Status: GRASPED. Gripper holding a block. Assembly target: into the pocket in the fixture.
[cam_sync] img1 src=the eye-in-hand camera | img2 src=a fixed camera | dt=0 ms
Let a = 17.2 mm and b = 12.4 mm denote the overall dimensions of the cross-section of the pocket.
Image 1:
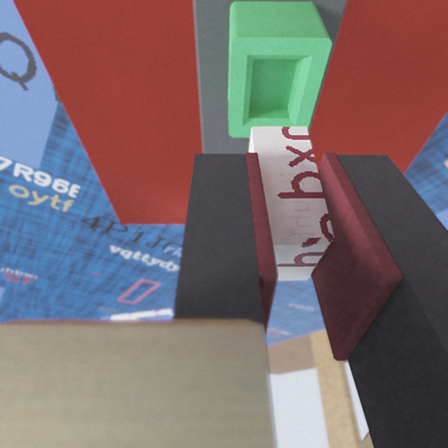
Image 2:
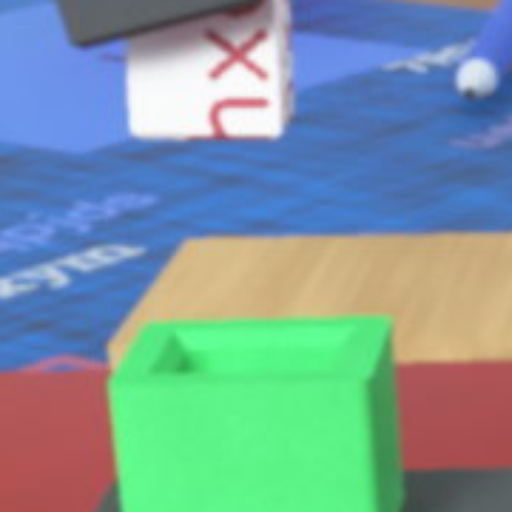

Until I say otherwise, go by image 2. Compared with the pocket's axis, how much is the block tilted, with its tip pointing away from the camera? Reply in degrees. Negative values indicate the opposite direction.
-0.6

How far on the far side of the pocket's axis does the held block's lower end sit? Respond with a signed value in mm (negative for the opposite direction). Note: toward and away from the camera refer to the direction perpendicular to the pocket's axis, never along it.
-2.5
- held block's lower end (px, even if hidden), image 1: [272, 153]
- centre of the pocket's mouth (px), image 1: [273, 94]
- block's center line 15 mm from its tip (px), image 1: [281, 209]
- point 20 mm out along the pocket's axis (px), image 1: [282, 143]
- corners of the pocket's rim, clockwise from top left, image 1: [253, 62], [303, 62], [290, 122], [248, 121]
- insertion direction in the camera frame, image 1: [0.00, -0.82, 0.57]
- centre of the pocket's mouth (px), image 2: [253, 349]
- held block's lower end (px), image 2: [214, 129]
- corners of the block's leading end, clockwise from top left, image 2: [156, 119], [285, 120], [273, 139], [140, 138]
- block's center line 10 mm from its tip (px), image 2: [209, 33]
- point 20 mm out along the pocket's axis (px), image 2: [237, 169]
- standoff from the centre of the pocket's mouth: 25.1 mm
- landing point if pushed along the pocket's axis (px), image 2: [235, 357]
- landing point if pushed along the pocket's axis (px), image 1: [263, 89]
